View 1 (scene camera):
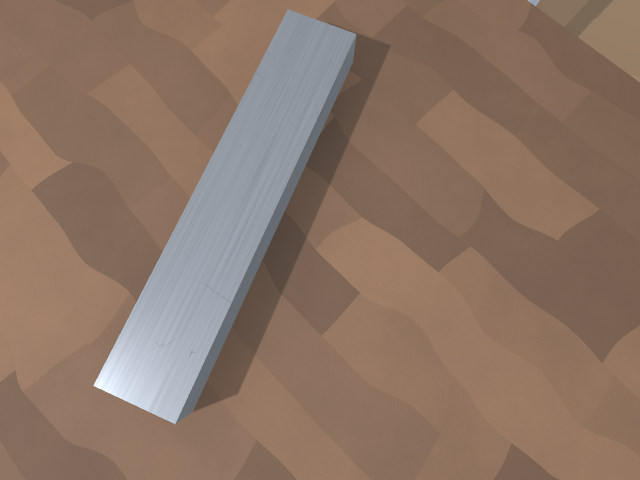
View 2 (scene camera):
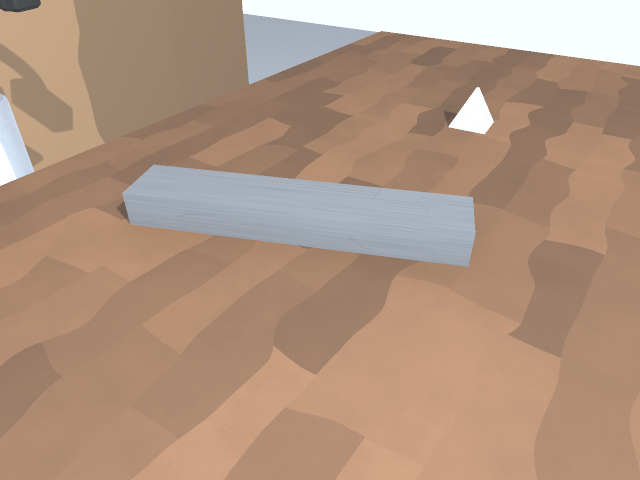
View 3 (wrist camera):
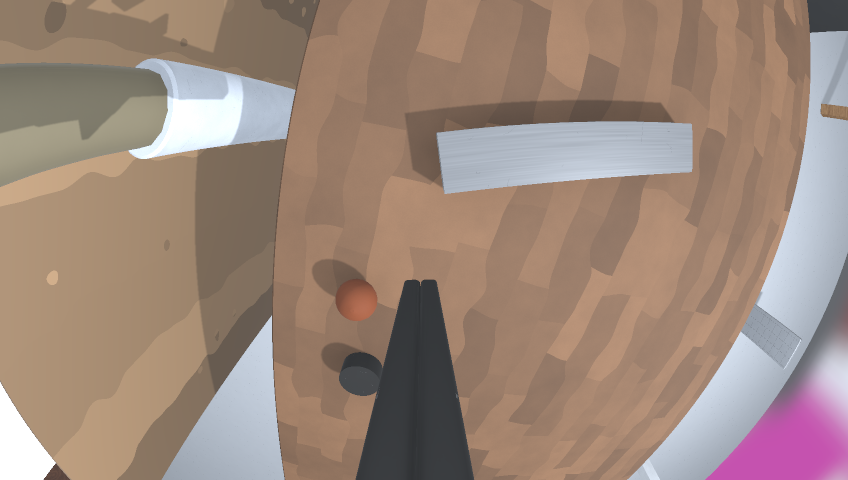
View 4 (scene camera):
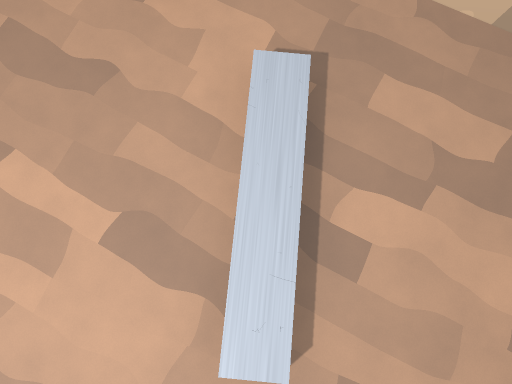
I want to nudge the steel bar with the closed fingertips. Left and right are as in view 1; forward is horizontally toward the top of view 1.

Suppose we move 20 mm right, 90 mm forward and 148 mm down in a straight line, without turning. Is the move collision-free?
No.
